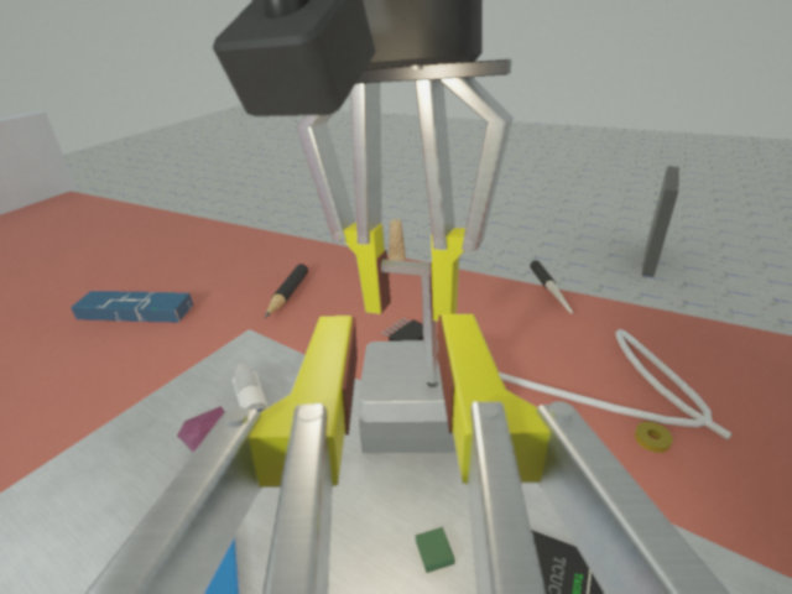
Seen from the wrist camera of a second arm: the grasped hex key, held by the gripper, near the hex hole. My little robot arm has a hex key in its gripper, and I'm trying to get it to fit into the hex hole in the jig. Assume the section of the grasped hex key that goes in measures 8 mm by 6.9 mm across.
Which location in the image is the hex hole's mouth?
(432, 383)

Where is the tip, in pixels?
(431, 380)

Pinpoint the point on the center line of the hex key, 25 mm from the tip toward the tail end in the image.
(430, 345)

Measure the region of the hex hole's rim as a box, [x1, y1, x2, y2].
[426, 379, 439, 387]

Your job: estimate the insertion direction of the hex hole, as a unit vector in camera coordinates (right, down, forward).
[0.04, 0.89, 0.45]

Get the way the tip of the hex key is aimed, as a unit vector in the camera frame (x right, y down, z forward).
[0.07, 0.89, 0.44]

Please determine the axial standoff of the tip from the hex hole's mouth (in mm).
4

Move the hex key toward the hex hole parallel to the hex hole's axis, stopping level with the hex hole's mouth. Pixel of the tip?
(431, 384)

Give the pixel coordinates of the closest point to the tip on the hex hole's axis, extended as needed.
(432, 378)

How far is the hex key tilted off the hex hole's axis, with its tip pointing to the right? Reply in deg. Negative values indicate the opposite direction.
2

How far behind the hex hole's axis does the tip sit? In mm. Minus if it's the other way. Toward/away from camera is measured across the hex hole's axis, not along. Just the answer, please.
-1

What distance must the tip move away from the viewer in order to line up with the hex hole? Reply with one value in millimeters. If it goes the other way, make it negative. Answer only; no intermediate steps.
1

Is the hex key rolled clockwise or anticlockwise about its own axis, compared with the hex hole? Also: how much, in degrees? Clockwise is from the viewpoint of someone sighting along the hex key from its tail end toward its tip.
Hard to tell from this view: somewhere between 47° clockwise and 10° clockwise. A closer look or another angle would help.
